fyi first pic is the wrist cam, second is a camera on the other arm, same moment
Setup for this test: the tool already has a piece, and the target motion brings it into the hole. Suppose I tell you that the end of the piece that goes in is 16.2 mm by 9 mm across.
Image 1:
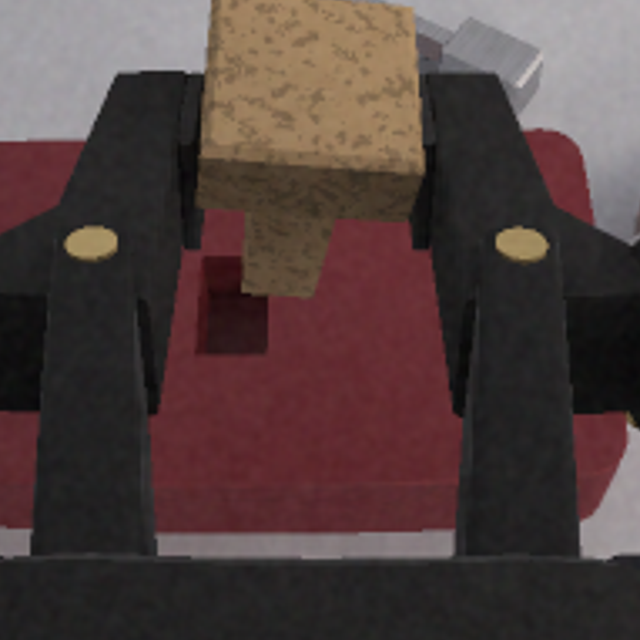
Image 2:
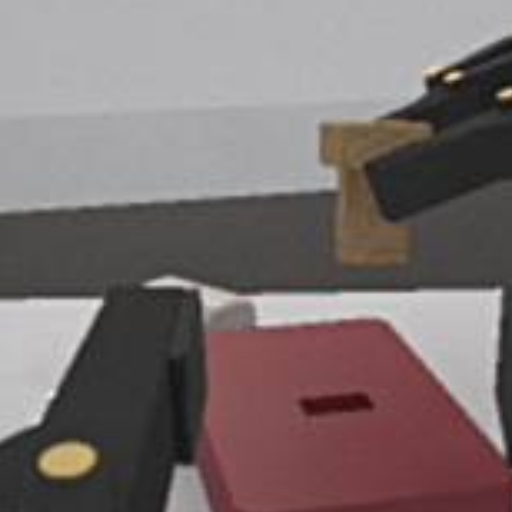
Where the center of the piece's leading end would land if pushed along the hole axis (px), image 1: [291, 368]
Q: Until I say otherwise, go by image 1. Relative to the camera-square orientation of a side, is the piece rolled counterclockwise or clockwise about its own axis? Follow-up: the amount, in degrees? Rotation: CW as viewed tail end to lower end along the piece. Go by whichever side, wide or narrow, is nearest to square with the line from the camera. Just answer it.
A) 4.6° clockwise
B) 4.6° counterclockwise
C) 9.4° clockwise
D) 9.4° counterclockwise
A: D
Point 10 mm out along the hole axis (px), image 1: [227, 270]
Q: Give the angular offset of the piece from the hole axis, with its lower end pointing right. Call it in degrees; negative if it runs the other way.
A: -9.1
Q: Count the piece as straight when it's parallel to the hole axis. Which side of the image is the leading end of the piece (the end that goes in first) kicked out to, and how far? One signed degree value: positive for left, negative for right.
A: 9.1°
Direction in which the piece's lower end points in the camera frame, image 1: [-0.12, 0.59, 0.80]
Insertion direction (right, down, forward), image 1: [0.05, 0.64, 0.76]
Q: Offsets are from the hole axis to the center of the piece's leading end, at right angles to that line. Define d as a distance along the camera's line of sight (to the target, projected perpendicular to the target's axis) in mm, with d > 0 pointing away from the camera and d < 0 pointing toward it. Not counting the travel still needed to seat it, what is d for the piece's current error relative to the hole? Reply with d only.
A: -13
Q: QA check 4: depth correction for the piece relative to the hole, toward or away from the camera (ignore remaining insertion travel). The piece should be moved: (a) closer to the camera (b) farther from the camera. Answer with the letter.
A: b
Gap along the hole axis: 34 mm
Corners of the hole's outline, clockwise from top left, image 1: [201, 256], [269, 255], [267, 355], [194, 356]
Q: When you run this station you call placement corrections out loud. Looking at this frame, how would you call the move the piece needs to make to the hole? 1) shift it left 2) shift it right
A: 1
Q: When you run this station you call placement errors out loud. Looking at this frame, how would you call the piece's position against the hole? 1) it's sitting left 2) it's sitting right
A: 2
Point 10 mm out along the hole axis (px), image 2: [336, 368]
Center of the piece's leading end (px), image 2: [370, 263]
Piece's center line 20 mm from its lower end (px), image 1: [296, 155]
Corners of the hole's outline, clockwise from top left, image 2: [296, 399], [364, 391], [377, 409], [306, 416]
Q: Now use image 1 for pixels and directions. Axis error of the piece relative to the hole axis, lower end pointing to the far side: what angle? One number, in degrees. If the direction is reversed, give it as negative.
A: 5.0
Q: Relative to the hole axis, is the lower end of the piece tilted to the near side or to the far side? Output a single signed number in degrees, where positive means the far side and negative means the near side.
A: 5.0
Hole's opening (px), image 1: [233, 304]
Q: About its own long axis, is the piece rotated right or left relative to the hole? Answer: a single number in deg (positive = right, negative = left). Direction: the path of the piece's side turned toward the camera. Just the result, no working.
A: 0.0
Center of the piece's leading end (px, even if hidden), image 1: [277, 243]
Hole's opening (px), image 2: [336, 404]
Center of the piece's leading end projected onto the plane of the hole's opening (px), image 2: [369, 385]
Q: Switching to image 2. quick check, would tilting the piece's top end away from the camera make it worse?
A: yes
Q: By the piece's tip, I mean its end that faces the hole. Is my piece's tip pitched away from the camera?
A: No.
